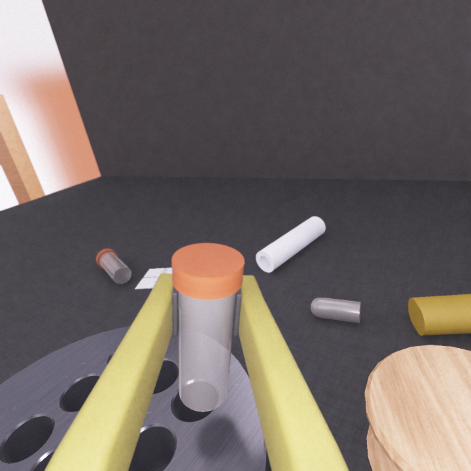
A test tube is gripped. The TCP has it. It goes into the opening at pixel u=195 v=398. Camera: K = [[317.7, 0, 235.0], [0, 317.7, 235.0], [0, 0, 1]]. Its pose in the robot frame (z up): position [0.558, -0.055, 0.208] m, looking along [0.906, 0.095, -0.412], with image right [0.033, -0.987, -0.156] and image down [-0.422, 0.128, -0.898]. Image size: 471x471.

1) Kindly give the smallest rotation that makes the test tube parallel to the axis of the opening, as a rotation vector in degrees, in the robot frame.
[-13, -1, 0]

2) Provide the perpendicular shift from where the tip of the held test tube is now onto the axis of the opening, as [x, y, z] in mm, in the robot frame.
[9.9, 9.7, 0.0]

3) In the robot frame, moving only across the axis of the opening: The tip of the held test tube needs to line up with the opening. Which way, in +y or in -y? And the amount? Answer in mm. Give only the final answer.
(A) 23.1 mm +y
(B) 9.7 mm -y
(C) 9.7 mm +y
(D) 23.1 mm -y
C

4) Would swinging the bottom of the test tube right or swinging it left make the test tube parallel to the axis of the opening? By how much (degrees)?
right, 12 degrees

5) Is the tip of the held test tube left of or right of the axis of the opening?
right

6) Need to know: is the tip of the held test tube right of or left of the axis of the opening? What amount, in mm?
right, 5.4 mm

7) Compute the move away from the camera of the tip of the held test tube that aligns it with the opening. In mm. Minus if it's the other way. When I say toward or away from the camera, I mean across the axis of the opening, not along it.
12.8

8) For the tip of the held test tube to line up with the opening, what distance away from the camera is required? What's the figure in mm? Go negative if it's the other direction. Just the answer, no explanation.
12.8
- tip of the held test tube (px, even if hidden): (203, 390)
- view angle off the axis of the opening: 41 degrees
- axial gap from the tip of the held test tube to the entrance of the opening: 17.5 mm
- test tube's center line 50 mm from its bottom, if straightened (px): (181, 310)
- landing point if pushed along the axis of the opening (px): (210, 414)
